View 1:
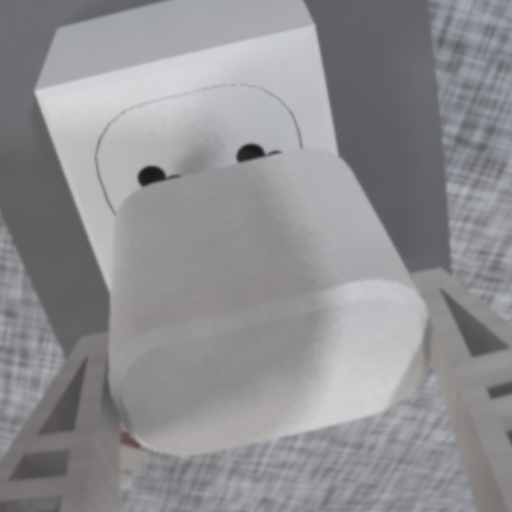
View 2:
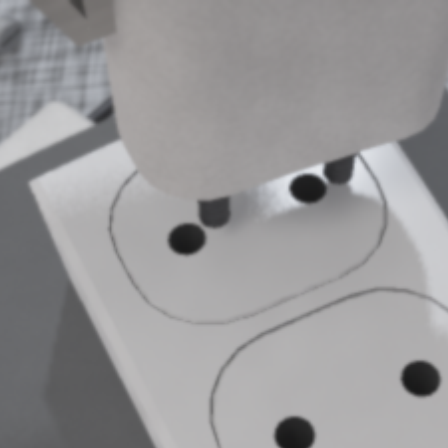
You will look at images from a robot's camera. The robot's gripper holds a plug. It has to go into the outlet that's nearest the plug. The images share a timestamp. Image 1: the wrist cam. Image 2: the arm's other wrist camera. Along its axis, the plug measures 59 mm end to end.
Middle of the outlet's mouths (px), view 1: [201, 167]
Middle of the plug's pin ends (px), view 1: [225, 171]
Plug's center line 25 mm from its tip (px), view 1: [242, 241]
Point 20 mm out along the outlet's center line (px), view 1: [205, 228]
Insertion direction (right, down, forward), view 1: [0.00, -0.50, 0.87]
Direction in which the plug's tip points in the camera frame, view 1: [-0.05, -0.42, 0.90]
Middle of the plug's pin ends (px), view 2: [277, 195]
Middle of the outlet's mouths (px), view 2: [247, 212]
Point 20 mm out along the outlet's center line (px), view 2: [242, 135]
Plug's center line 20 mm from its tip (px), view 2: [281, 104]
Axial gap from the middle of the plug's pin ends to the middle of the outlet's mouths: 2.6 mm
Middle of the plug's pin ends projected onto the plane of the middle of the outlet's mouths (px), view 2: [277, 204]
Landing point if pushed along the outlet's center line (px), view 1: [224, 164]

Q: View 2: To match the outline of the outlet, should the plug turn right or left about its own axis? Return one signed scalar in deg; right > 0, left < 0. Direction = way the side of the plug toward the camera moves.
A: +1

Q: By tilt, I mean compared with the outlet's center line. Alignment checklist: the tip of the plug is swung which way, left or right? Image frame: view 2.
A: left

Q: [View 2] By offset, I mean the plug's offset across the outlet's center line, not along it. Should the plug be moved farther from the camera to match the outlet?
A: No

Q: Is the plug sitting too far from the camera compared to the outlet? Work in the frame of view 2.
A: Yes

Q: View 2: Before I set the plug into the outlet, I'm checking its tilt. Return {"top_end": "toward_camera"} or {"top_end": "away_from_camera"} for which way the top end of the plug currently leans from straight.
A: {"top_end": "away_from_camera"}

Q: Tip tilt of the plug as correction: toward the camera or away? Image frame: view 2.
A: As correction, the tip should be tilted 5° away from the camera.

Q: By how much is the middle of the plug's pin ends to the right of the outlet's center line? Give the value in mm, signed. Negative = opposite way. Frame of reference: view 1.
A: +4.3

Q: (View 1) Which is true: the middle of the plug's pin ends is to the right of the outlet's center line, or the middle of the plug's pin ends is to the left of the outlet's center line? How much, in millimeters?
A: 4.3 mm right
